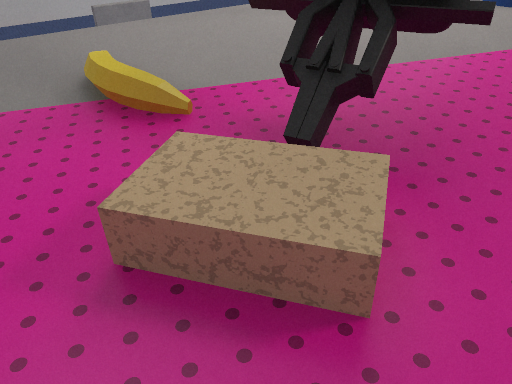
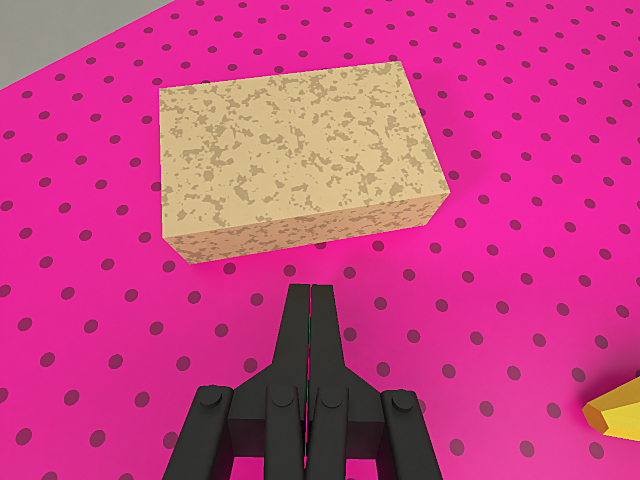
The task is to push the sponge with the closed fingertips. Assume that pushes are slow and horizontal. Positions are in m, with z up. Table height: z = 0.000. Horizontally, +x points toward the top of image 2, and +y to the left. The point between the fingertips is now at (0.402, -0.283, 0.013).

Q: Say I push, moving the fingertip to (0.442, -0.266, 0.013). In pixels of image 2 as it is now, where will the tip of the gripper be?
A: (265, 193)

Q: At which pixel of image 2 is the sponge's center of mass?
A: (298, 159)

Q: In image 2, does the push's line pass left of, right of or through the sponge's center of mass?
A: Left of it

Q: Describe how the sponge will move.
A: It slides, and turns clockwise by about 20° (seen from above).
